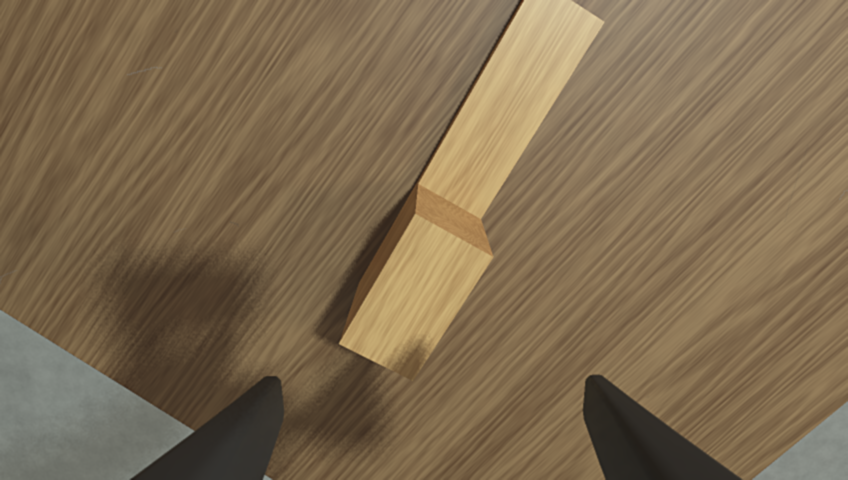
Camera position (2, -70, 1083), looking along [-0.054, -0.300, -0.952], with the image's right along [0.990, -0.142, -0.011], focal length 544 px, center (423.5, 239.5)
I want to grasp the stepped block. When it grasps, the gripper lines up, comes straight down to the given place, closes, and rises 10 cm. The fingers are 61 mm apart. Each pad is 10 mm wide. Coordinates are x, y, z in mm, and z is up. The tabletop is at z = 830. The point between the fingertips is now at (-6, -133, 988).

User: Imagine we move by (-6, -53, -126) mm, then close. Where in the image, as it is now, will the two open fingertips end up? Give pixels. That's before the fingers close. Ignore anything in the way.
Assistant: (368, 338) and (503, 337)

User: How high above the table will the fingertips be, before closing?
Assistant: 32 mm

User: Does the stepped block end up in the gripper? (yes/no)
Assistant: no

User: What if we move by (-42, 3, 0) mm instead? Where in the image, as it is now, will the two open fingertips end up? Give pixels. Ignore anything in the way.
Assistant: (79, 408) and (374, 407)

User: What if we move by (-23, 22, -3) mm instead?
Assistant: (146, 307) and (454, 305)

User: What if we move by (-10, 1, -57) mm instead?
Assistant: (299, 287) and (500, 286)

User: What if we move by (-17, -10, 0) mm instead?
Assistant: (214, 447) and (504, 446)
